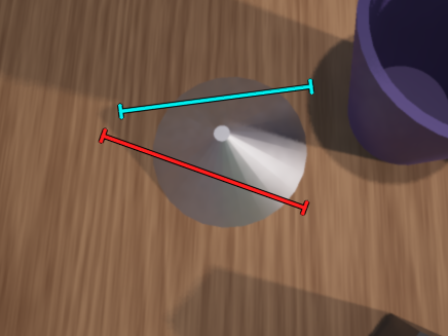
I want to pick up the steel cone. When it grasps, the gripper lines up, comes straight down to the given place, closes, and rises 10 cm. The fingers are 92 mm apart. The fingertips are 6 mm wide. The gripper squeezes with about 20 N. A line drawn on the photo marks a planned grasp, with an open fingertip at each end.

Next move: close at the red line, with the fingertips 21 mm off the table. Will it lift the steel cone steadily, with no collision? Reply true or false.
false
